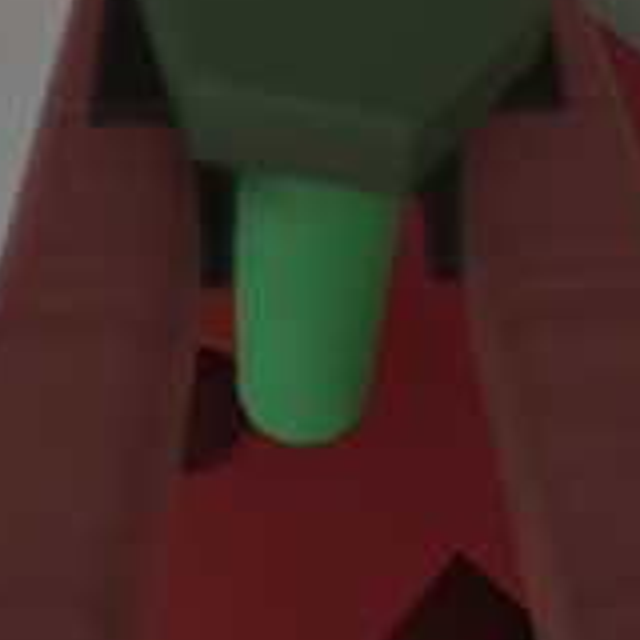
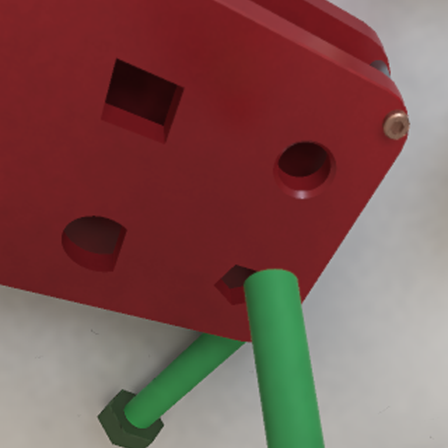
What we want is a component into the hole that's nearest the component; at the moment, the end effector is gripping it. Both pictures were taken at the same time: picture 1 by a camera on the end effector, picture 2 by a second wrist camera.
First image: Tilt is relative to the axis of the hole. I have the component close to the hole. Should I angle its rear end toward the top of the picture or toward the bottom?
Bottom
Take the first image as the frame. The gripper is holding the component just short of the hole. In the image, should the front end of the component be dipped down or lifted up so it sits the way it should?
up
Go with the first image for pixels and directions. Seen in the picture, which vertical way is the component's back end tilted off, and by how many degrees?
Up, 16°
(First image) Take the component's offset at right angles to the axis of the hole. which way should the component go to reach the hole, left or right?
left
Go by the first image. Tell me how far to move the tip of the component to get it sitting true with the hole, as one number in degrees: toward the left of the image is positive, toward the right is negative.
-4°
